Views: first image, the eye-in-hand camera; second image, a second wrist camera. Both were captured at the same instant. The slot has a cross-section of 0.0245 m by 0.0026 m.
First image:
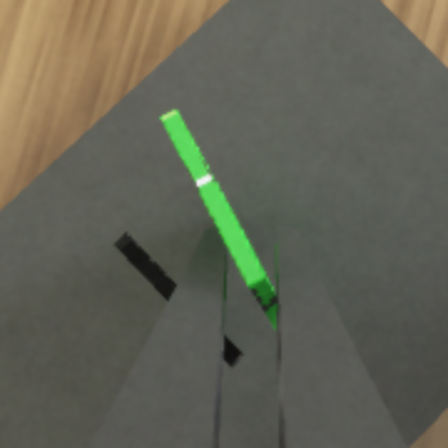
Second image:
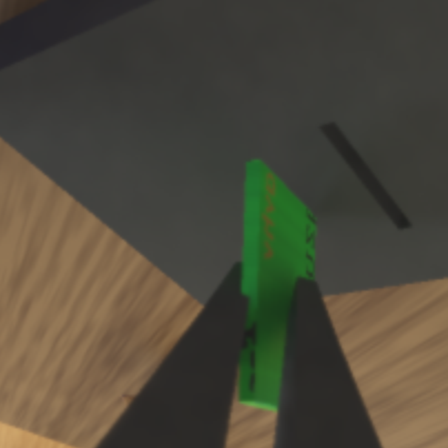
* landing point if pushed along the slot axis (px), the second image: [291, 166]
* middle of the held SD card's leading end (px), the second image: [284, 190]
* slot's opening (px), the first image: [178, 299]
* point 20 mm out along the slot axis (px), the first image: [176, 293]
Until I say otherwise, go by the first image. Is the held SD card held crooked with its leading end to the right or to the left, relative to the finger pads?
right
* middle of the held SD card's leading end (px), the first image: [261, 281]
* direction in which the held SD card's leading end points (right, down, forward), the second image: [0.01, -0.98, 0.21]
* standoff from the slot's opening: 4.6 mm
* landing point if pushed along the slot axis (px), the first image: [259, 283]
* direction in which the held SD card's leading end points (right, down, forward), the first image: [0.19, 0.38, 0.91]
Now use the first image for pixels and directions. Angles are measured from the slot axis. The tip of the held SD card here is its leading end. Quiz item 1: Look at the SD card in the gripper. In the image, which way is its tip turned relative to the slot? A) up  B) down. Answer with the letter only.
B
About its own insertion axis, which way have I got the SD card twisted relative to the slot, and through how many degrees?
Clockwise, through 17 degrees.
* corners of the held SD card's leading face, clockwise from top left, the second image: [246, 160], [261, 158], [315, 216], [303, 217]
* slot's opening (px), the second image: [369, 180]
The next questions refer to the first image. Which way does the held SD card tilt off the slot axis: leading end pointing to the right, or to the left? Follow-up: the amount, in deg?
right, 14°
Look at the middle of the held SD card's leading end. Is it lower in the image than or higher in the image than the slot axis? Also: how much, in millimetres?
higher, 2.3 mm
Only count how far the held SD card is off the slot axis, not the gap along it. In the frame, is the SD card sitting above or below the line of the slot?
Above
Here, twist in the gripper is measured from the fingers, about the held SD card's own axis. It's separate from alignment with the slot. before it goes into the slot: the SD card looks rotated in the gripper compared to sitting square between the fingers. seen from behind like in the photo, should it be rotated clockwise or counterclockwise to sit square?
clockwise
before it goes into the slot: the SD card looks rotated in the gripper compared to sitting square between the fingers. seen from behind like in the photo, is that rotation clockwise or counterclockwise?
counterclockwise
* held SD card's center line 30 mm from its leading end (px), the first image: [214, 200]
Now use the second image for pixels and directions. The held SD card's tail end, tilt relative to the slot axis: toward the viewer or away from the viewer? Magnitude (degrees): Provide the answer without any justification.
away, 16°
